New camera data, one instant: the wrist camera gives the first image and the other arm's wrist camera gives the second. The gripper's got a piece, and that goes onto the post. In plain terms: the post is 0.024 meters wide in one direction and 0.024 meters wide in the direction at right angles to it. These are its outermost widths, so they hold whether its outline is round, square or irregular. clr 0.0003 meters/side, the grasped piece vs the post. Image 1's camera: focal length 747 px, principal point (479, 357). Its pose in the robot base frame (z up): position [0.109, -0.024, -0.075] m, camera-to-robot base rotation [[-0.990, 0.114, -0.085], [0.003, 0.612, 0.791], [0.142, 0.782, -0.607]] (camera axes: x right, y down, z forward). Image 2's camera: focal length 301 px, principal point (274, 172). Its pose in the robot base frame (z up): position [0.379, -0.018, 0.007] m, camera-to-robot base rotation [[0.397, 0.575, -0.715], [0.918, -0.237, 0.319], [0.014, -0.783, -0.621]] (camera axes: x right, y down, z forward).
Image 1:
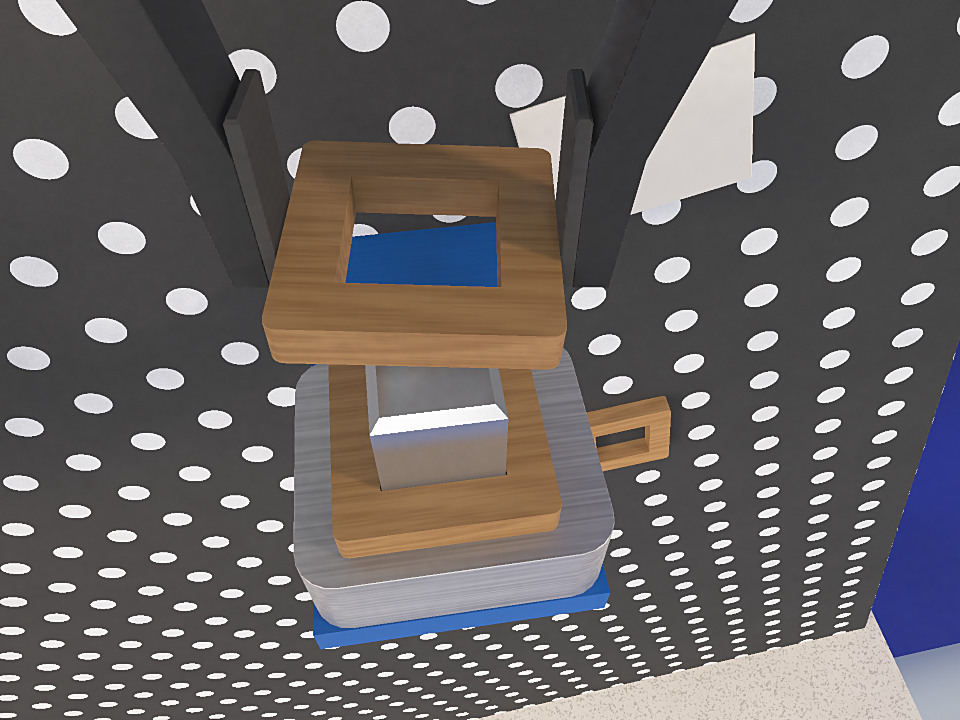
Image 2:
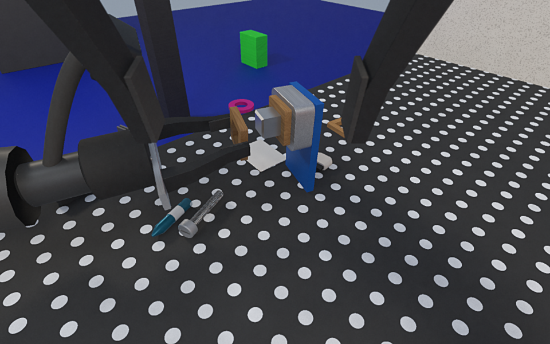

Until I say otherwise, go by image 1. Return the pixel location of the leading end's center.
(422, 264)

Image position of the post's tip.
(431, 365)

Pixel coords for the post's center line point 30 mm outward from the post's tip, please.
(420, 242)

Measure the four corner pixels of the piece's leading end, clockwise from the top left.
(310, 177), (545, 184), (561, 371), (269, 364)

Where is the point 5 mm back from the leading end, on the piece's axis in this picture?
(422, 242)

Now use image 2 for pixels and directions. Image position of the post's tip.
(258, 124)

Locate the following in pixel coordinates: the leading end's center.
(242, 133)

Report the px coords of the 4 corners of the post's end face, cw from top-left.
(254, 112), (261, 120), (261, 136), (255, 128)

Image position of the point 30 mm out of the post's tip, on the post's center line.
(231, 129)

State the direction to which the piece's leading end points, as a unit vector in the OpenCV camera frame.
[0.93, -0.21, 0.29]

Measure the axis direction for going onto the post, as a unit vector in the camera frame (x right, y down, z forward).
[0.92, -0.24, 0.32]

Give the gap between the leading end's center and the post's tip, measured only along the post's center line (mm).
18.5 mm

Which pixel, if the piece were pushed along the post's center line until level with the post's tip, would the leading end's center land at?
(258, 129)

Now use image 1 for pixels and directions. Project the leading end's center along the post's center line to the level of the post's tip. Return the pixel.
(429, 335)

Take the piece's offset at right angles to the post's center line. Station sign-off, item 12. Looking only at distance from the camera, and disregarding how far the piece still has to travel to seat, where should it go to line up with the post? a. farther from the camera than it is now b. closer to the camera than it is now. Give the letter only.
b

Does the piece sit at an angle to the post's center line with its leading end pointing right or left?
left

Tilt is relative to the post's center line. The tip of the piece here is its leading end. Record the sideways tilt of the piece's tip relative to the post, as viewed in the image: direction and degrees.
Left, 2°

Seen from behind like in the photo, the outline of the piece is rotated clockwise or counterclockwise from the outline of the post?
clockwise

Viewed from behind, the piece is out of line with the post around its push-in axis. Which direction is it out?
Clockwise

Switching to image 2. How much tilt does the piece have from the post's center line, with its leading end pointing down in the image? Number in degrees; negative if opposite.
1
